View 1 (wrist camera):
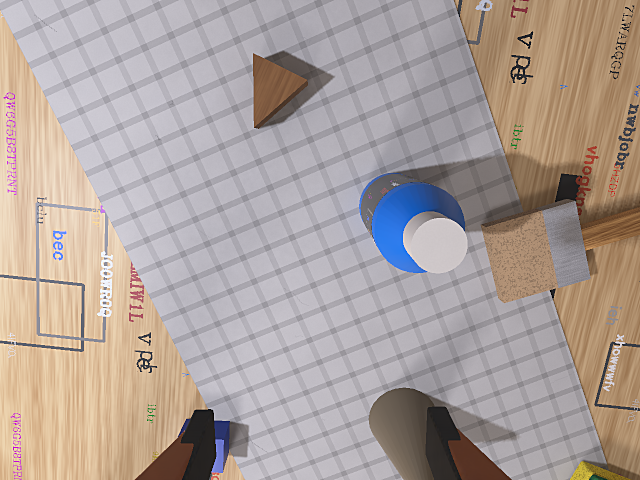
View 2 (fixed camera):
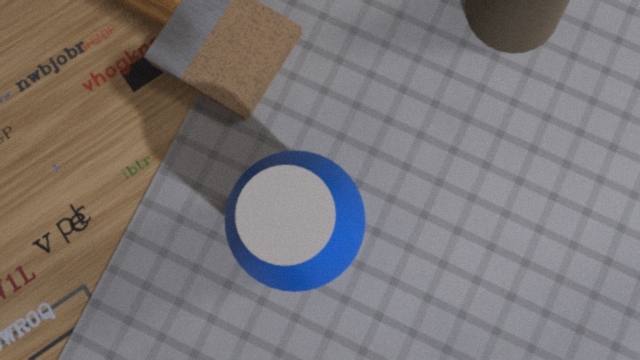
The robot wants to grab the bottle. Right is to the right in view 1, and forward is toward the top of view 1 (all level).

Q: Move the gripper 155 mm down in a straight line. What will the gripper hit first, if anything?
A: Nothing
